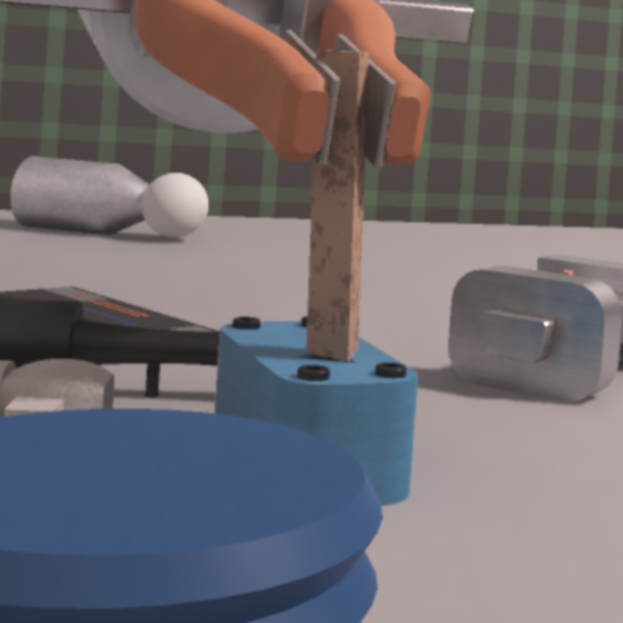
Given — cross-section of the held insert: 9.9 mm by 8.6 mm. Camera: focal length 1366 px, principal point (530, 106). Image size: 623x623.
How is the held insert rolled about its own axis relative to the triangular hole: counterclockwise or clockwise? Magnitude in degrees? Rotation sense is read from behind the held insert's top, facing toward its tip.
30° clockwise
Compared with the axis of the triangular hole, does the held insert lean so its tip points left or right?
right
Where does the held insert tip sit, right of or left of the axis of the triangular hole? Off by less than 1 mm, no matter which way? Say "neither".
right
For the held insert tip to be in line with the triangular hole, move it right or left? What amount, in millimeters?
1.6 mm left
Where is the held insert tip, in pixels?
(337, 354)
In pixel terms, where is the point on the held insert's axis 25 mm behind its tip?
(342, 217)
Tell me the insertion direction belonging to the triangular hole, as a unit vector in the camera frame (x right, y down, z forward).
[-0.07, 1.00, 0.02]
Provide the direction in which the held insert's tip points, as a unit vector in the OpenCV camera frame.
[-0.04, 1.00, 0.05]
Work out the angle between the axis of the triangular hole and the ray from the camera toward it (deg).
78
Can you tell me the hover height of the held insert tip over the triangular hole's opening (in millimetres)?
0.3
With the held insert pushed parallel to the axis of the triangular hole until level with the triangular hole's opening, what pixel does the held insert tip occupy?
(337, 356)
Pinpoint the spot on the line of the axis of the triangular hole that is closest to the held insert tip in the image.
(328, 354)
